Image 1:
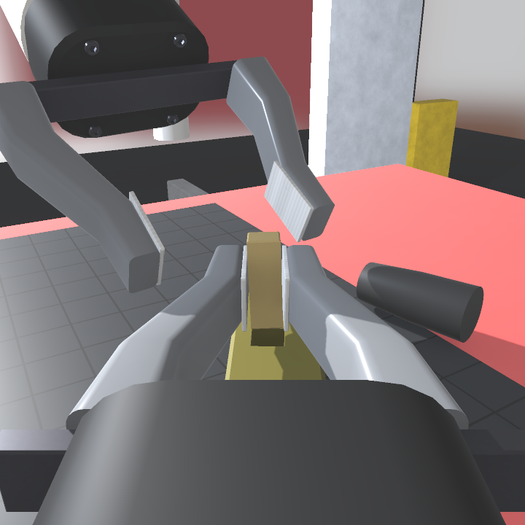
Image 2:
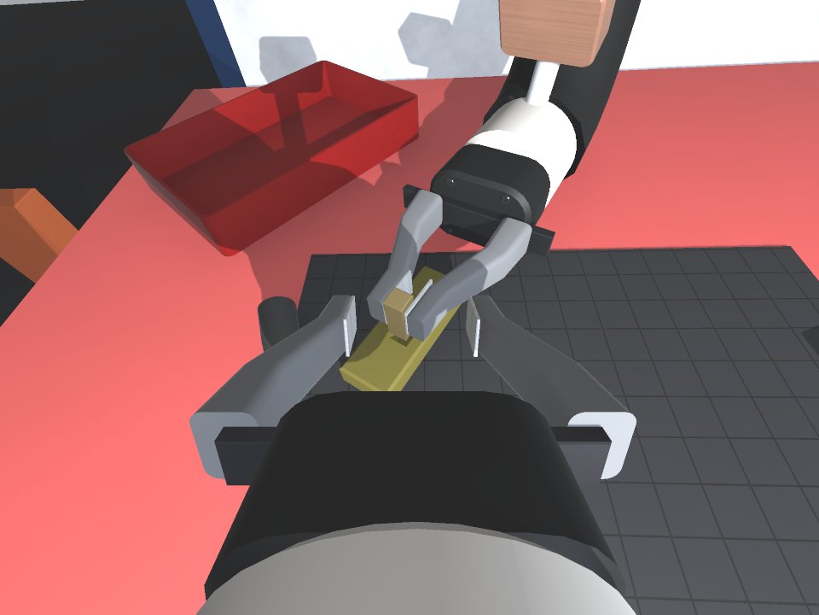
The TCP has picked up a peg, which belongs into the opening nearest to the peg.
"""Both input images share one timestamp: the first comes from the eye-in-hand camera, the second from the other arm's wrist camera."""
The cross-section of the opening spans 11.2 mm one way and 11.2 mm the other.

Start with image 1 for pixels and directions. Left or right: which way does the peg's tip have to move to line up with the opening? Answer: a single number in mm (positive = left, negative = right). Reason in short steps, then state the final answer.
Leading end at (267, 322), opening at (267, 337)
Gap along the axis ≈ 5.6 mm
Pushed straight in, it lands at (267, 336)
Its miss has a component of 0.8 px left
Scale that way ≈ 2.98 px/mm
Offset = 0.8 / 2.98 = 0.3 mm
Answer: -0.3
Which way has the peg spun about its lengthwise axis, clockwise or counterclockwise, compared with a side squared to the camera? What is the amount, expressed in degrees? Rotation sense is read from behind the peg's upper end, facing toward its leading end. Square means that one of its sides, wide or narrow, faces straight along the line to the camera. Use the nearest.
Clockwise, 1 degree
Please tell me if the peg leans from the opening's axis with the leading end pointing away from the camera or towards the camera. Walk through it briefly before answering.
If it were straight, the peg would be seen about 60° from end-on
It's seen about 64° from end-on
Its upper end leans 64 - 60 = 4° away from the camera, so its leading end points towards the camera
Answer: Towards
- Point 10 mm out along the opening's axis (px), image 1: (267, 310)
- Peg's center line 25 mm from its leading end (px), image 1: (264, 250)
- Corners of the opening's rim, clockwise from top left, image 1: (251, 328), (284, 328), (284, 346), (250, 346)
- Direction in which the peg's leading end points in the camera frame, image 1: [0.04, 0.94, 0.34]
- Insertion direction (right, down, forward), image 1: [0.01, 0.92, 0.40]
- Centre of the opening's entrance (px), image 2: (403, 334)
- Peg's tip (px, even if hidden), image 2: (402, 329)
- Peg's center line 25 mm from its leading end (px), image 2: (398, 304)
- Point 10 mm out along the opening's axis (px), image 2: (402, 324)
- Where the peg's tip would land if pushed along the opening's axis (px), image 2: (403, 335)
